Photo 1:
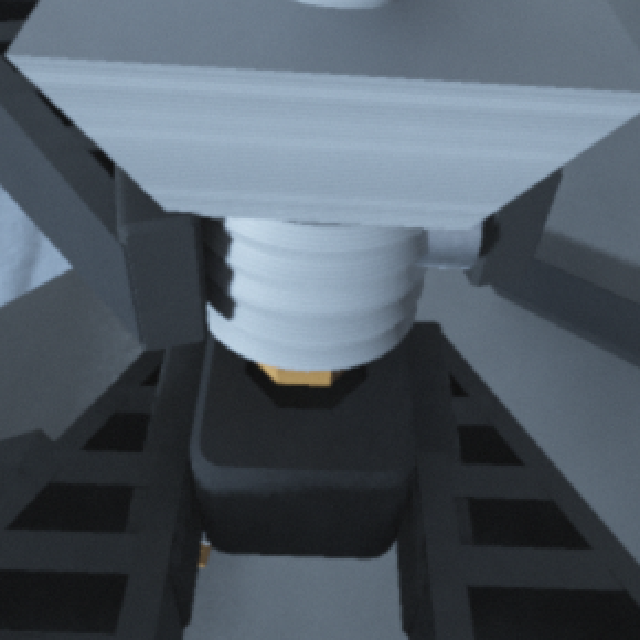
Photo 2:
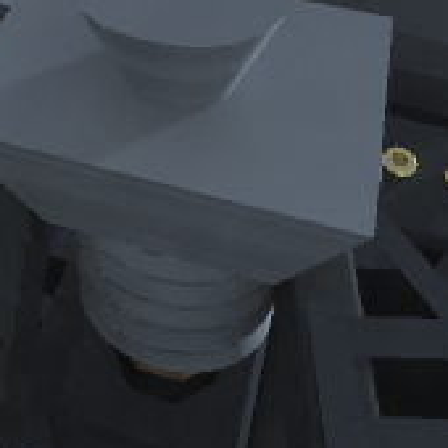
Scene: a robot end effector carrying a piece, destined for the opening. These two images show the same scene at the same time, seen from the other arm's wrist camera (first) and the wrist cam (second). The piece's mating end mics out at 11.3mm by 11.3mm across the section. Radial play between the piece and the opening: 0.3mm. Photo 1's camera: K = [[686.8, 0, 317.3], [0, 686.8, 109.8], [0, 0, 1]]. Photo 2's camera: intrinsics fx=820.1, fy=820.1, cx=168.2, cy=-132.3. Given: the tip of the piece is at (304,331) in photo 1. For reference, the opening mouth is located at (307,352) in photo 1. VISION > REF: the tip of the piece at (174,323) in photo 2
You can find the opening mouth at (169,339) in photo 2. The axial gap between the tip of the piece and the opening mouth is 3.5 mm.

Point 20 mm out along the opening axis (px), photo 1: (313,207)
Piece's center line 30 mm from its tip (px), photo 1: (327,78)
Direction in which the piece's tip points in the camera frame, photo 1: [-0.07, 0.78, 0.63]
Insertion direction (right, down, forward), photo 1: [-0.03, 0.80, 0.60]
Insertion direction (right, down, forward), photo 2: [-0.03, 0.82, 0.58]
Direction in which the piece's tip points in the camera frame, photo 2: [-0.01, 0.84, 0.54]
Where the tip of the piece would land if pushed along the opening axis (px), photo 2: (173,339)
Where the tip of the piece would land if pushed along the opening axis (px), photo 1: (303,353)

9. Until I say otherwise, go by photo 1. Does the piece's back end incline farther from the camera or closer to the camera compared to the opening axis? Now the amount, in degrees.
Closer, 2°

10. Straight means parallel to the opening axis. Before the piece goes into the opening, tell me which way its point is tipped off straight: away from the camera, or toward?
Away

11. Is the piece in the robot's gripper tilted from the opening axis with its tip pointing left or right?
Left

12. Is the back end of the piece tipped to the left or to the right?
right

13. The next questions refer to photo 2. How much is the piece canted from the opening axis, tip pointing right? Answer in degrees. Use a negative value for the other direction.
2

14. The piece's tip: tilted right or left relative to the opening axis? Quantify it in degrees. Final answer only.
Right, 2°
